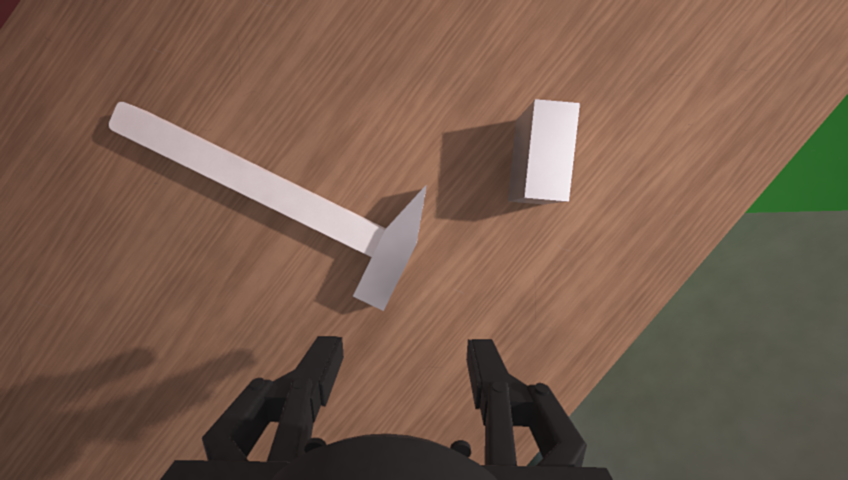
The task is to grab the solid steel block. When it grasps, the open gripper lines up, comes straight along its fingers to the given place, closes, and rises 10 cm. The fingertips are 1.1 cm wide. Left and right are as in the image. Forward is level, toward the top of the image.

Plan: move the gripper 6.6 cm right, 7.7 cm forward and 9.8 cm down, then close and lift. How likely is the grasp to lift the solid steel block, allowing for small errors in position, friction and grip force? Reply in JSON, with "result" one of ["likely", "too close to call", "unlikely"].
{"result": "unlikely"}
